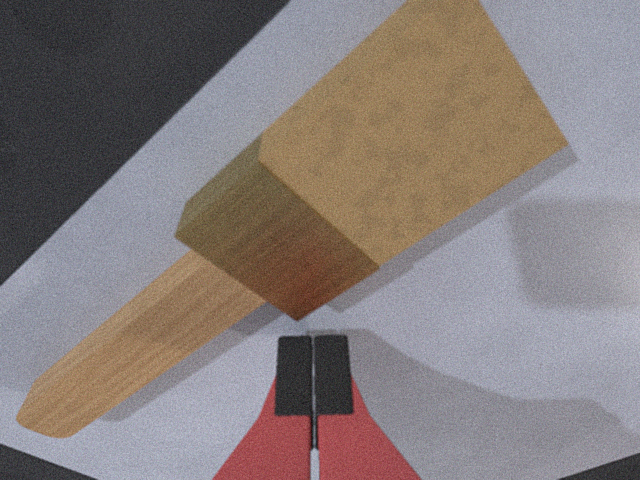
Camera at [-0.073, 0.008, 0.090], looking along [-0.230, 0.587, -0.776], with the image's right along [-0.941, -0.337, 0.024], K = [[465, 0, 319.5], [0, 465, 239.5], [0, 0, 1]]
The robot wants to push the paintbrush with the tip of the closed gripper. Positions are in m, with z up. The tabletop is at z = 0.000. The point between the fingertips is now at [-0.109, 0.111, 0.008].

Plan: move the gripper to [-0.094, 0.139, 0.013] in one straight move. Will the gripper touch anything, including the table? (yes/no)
no
